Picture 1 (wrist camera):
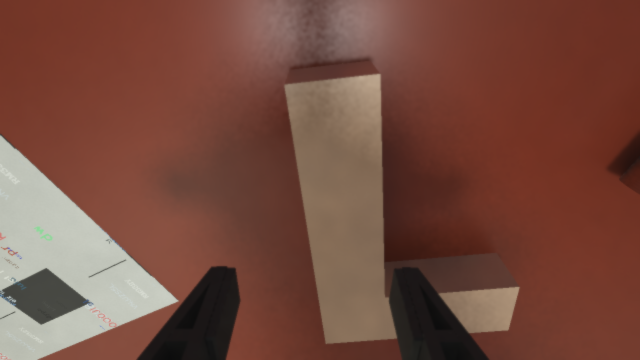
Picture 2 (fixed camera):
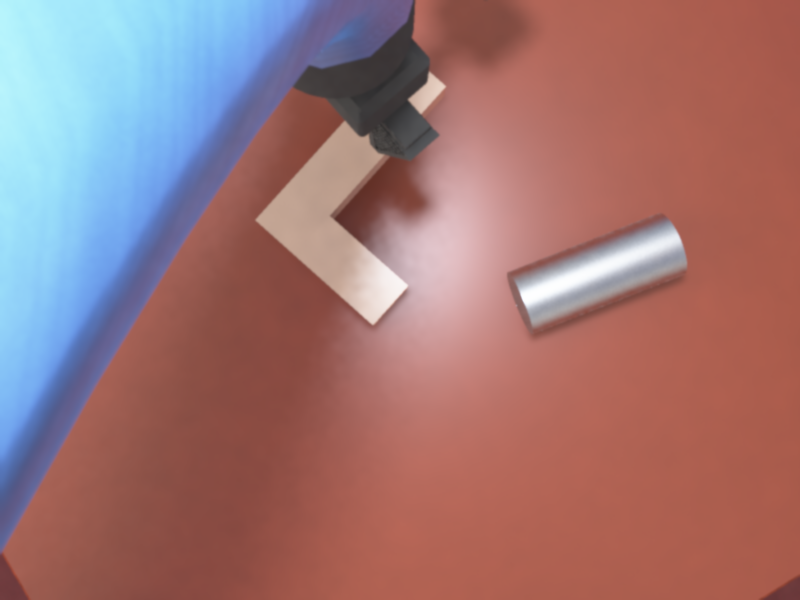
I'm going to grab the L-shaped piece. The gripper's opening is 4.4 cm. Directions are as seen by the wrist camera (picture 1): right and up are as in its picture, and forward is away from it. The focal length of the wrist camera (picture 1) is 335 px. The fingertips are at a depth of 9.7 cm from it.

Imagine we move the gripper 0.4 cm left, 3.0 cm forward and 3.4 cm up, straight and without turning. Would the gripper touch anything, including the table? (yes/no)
yes

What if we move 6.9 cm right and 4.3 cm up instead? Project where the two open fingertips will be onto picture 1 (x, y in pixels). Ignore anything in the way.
(475, 133) and (626, 134)

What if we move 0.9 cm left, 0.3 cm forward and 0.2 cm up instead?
(212, 272) and (359, 273)
